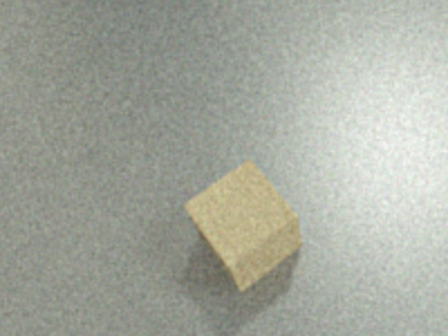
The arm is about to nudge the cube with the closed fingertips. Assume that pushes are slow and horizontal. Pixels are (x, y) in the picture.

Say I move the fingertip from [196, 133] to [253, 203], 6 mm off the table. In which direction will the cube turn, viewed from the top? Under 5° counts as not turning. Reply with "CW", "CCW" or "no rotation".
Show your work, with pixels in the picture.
In the picture, it goes mostly down.
The center of mass is at [245, 225]. Projected to the push's height, it's at [248, 234].
The push's line passes right of the center of mass.
Pushing down, right of the center of mass, turns it clockwise.
Answer: CW
